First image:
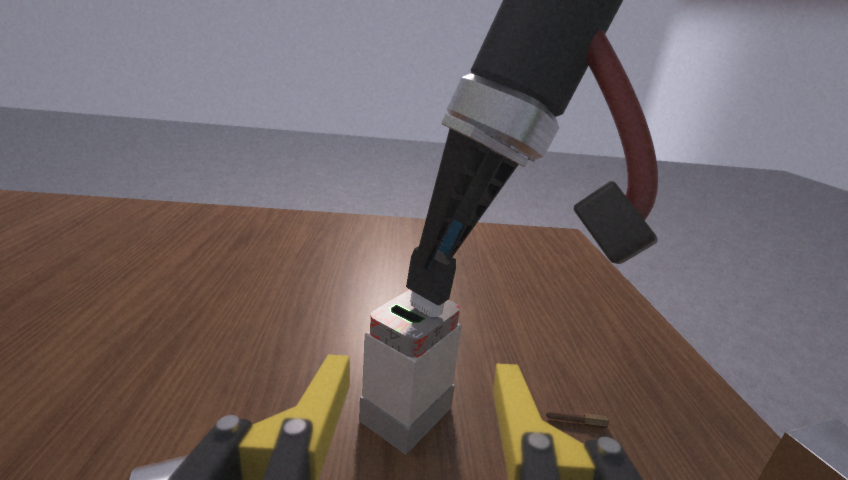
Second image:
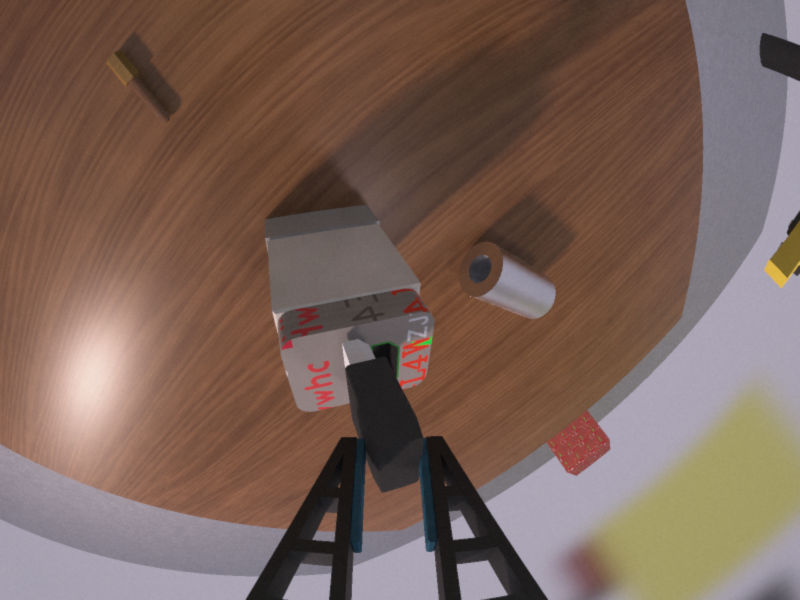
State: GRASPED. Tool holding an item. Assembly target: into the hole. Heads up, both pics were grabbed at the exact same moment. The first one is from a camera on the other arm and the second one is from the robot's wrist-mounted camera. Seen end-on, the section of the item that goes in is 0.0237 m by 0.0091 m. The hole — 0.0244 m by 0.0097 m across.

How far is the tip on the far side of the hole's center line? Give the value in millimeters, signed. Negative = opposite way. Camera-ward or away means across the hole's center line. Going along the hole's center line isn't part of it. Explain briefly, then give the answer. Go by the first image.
The first image: tip at (424, 308), hole at (405, 314)
The second image: tip at (357, 365), hole at (385, 366)
Let g be the gap along the axis, d the offset away from the first image's camera, and s the offset to the right in the first image
s ≈ 12.2 mm
In the first image it looks 4.7 mm out along the axis: 0.83 g + 0.55 d - 0.01 s = 4.7
In the second image it looks -8.7 mm across the axis (right is positive): -0.95 d - 0.32 s = -8.7
Solving: g = 2.5 mm, d = 5.0 mm
=> +5.0
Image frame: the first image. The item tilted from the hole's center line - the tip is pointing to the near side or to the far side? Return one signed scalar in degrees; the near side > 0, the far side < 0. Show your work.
Tip at (424, 308)
30 mm back along its center line: (431, 270)
If it were straight, that would be at (428, 269)
The difference has a component of 1.1 px to the near side
At about 0.72 px/mm, that's 1.1 / 0.72 = 1.5 mm
Its rear end leans asin(1.5 / 30) = 3° that way, so its tip points to the far side
=> -3
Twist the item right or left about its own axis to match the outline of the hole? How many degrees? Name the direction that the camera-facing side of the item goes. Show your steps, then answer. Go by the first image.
Across its tip, its midline runs from (410, 300) to (438, 316)
Matched to the hole, that would run from (410, 300) to (438, 316)
So it's rolled about 0°
=> 0°
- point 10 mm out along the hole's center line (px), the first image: (406, 301)
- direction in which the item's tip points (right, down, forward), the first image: [-0.16, 0.88, 0.44]
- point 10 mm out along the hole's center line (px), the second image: (394, 386)
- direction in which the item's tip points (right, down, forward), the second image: [-0.35, -0.52, 0.78]
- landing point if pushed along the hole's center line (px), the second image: (355, 359)
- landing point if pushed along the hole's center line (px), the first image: (424, 311)
